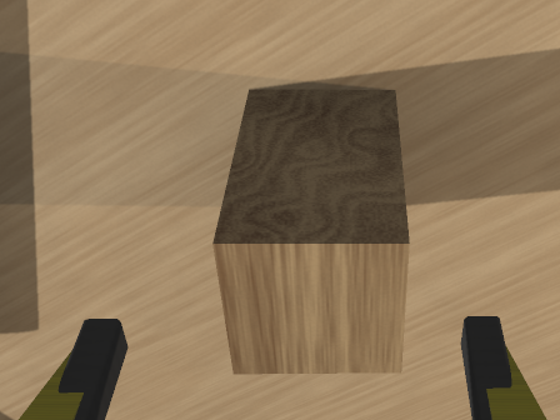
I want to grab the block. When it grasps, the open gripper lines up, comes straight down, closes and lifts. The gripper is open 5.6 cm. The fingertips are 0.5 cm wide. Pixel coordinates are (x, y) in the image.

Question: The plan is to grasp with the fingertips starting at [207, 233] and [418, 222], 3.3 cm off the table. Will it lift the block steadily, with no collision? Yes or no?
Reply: Yes
